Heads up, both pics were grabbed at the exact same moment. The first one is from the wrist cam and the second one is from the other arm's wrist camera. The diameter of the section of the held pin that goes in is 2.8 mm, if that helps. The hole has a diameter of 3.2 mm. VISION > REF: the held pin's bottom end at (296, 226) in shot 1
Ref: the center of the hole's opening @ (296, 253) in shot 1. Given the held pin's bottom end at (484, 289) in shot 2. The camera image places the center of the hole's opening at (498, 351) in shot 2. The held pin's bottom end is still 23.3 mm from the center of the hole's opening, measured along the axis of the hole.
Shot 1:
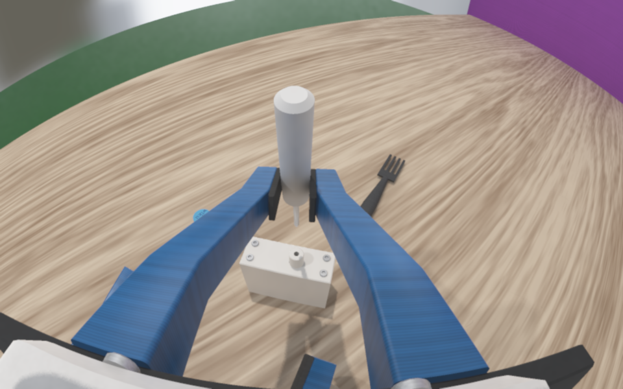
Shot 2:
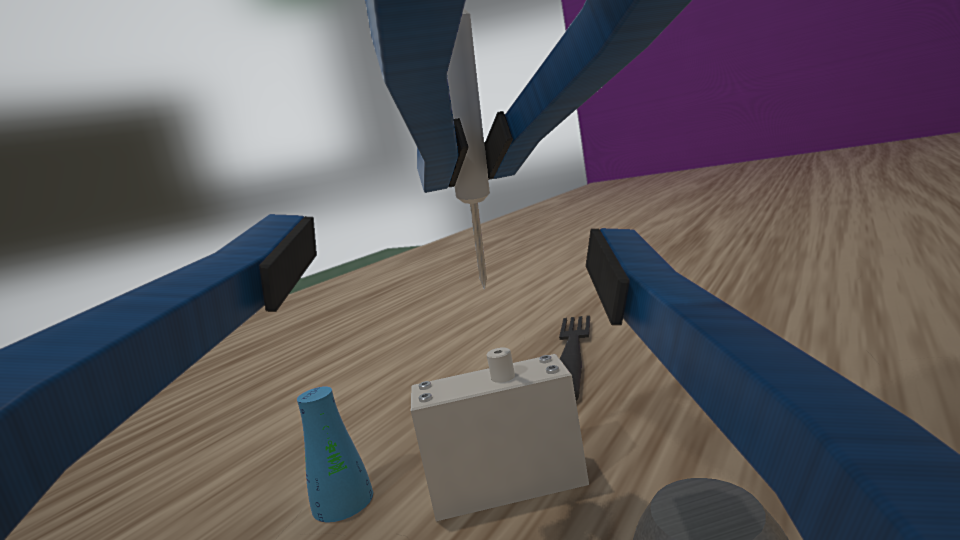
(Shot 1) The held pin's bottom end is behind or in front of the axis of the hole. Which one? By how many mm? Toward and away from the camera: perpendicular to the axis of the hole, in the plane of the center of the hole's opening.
behind, 3 mm

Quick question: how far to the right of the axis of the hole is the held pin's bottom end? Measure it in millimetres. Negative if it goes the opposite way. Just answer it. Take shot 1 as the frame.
0

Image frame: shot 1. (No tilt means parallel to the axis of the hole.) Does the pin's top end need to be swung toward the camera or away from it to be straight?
The top end needs to be swung away from the camera.

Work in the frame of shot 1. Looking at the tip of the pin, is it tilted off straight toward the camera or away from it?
Away
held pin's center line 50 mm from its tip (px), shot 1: (295, 176)
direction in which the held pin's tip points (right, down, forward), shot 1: [-0.03, 0.49, 0.87]
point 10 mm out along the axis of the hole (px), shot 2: (493, 326)
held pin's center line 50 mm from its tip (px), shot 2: (467, 150)
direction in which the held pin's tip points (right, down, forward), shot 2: [0.11, 0.91, 0.40]
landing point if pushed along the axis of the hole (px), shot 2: (495, 349)
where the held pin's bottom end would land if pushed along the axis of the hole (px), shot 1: (296, 249)

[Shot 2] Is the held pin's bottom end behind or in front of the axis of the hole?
behind
